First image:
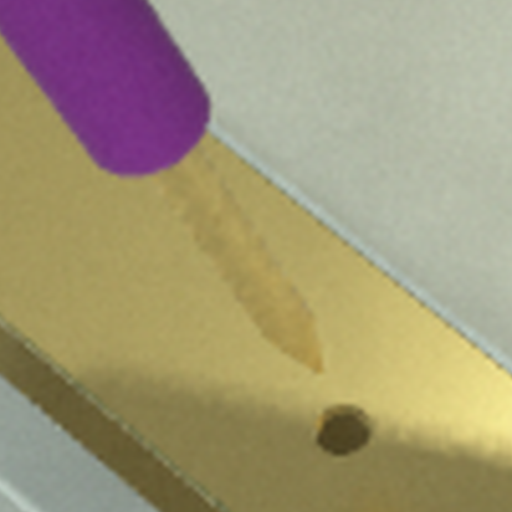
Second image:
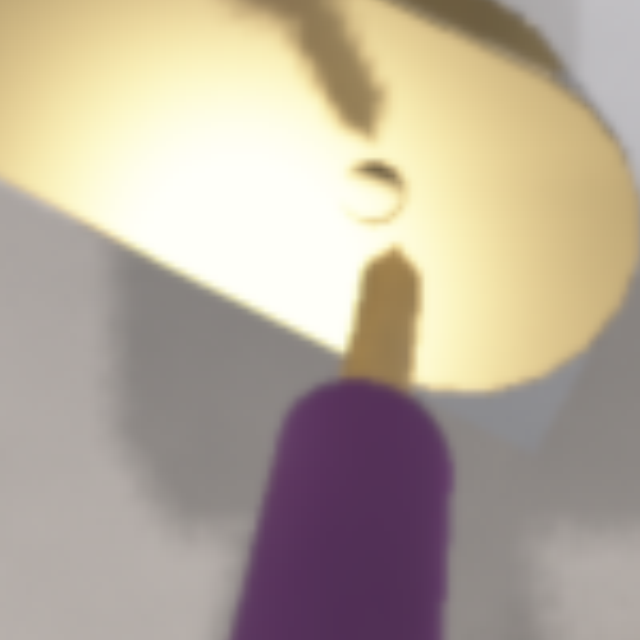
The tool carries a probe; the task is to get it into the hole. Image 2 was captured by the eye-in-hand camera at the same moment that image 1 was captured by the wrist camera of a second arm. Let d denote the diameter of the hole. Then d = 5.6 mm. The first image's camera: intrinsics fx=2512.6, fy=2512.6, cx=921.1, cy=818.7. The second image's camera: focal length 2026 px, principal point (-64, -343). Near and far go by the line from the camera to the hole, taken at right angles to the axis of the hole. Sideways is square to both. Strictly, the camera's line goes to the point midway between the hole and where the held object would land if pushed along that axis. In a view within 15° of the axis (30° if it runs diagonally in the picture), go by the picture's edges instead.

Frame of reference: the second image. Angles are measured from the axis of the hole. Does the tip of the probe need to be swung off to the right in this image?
No.
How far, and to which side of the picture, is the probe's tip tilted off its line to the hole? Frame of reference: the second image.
9.4° to the right
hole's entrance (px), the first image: (342, 429)
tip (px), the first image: (320, 371)
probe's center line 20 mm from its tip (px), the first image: (228, 238)
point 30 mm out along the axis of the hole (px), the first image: (263, 249)
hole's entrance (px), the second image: (372, 192)
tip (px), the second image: (395, 247)
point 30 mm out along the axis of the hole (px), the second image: (421, 349)
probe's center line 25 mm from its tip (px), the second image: (374, 389)
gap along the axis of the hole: 11 mm
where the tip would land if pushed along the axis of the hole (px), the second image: (379, 195)
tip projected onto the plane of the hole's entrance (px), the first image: (347, 432)
